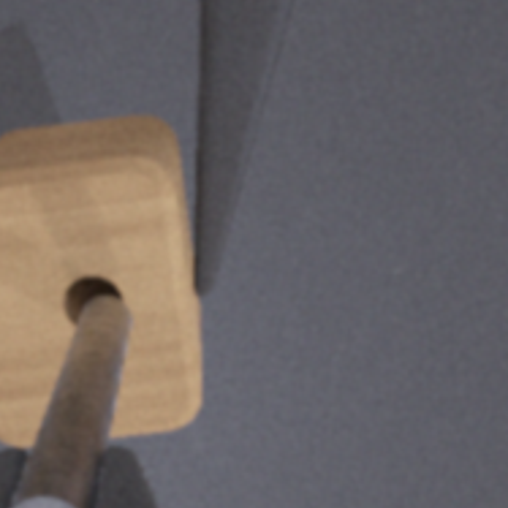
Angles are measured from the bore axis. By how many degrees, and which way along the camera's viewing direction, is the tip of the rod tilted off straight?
3° away from the camera
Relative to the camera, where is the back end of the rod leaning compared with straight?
Toward the camera
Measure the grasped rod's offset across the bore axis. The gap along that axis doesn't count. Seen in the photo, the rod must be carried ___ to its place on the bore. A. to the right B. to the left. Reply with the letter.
B
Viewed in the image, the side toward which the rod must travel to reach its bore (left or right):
Left
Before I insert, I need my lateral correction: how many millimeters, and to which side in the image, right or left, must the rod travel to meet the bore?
2.5 mm, left
